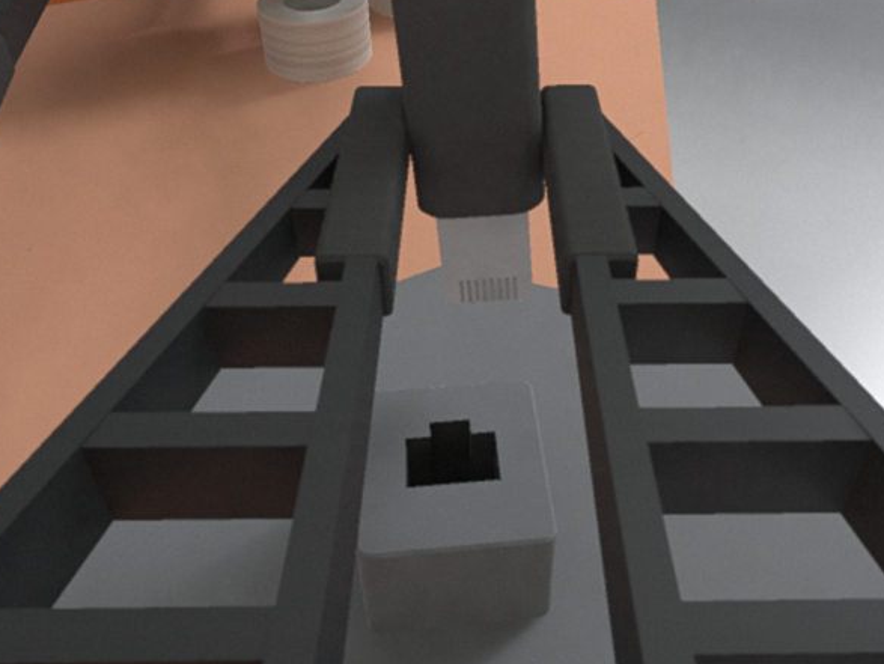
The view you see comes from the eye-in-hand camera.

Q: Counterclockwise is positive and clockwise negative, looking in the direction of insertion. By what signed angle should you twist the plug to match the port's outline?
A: +5°

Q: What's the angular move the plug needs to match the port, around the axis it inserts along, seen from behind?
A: 5 degrees counterclockwise

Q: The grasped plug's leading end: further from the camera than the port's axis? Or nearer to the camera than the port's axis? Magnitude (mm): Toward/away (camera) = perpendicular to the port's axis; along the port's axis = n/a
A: Further, 14 mm

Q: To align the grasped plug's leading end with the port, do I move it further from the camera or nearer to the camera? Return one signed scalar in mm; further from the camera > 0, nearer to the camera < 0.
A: -14

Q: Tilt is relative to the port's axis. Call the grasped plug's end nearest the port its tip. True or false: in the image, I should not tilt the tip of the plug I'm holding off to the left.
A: False

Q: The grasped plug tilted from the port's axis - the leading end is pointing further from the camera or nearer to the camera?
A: Nearer
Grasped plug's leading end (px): (489, 287)
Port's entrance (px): (452, 458)
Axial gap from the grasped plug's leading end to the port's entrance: 17 mm
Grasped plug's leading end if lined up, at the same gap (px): (449, 372)
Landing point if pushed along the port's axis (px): (489, 371)
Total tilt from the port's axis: 7 degrees
